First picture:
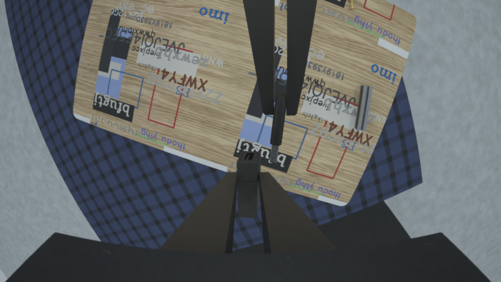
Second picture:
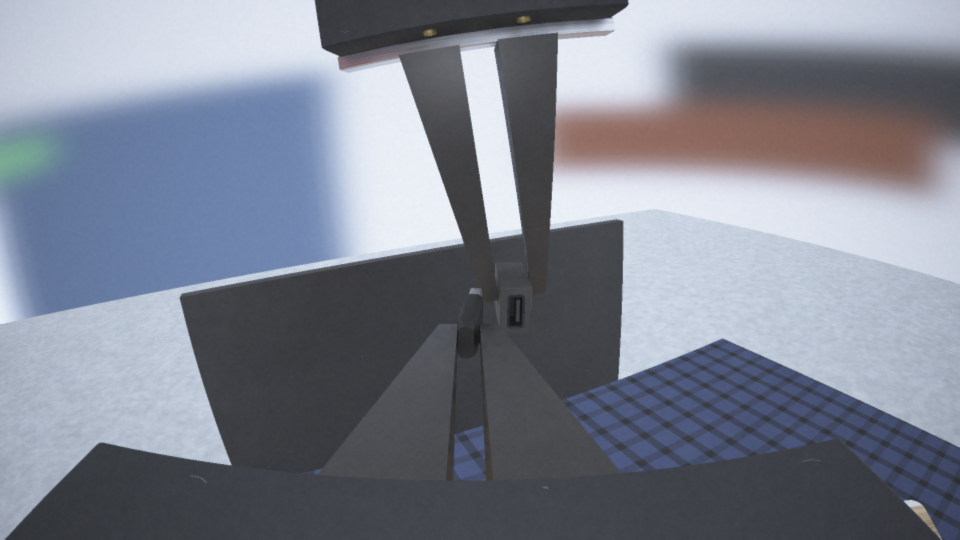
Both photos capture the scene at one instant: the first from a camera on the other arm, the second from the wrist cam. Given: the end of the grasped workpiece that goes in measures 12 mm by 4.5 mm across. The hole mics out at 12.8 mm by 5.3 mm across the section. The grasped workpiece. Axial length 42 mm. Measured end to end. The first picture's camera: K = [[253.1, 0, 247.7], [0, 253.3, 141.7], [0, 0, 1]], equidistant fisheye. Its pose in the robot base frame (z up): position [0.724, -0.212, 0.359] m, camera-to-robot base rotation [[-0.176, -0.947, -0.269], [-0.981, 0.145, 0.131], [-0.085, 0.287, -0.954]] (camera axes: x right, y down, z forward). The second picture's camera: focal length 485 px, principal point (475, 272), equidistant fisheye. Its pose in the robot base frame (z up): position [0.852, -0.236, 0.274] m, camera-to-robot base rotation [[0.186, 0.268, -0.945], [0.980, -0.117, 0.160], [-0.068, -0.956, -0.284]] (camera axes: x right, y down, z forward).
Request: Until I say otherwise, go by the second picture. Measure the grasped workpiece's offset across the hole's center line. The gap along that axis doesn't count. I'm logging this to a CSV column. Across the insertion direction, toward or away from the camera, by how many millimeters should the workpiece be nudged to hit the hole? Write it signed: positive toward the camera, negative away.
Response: -7

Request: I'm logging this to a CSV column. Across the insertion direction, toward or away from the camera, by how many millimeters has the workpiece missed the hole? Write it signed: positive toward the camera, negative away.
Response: 7

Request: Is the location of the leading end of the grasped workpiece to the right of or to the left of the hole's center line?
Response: left

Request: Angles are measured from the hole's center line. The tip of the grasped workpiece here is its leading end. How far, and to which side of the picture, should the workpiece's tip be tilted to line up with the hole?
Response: 6° to the left

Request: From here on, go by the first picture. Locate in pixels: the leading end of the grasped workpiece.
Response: (273, 159)

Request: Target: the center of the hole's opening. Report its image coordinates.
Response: (249, 156)

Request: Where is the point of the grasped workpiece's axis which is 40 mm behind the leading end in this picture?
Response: (281, 97)

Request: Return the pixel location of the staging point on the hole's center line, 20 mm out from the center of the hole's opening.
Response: (249, 127)

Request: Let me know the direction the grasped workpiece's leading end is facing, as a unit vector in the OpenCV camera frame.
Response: [-0.09, 0.94, 0.32]

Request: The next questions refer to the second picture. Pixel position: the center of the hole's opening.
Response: (516, 311)

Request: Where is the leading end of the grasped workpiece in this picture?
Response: (476, 302)

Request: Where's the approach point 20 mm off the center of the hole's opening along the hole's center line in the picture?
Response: (520, 329)

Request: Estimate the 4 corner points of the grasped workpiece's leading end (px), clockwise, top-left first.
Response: (470, 287), (481, 288), (481, 315), (470, 315)

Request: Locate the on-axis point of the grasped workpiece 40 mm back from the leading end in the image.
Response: (466, 341)

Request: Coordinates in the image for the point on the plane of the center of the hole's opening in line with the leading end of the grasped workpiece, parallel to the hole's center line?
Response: (476, 301)

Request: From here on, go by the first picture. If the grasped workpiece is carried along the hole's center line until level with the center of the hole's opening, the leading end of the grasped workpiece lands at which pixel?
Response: (273, 159)

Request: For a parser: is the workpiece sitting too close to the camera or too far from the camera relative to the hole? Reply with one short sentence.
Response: It is too close to the camera.

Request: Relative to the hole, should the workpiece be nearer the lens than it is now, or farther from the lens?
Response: Farther
